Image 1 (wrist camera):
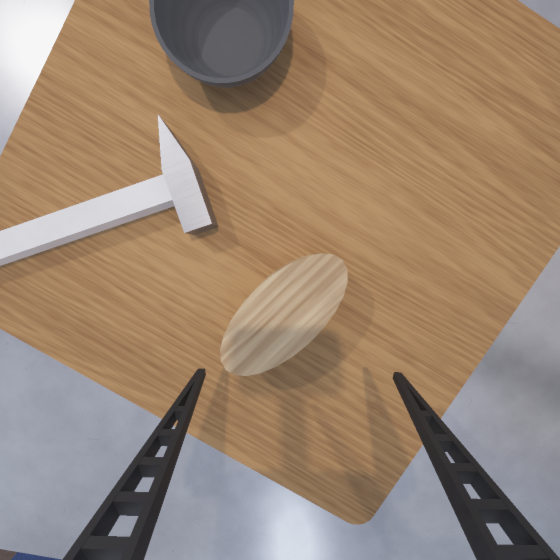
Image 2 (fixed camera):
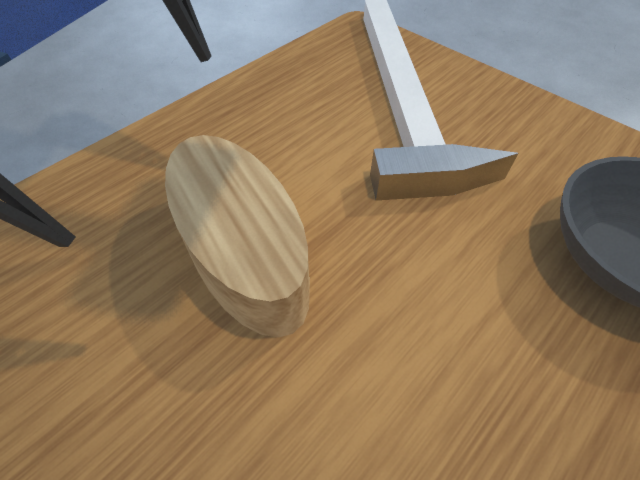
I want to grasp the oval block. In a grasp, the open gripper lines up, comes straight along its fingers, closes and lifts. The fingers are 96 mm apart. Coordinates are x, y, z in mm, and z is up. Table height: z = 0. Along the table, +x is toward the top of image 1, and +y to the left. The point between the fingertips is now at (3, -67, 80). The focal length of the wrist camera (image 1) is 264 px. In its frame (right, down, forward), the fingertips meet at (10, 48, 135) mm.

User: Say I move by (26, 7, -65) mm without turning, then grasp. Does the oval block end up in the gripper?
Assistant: Yes.
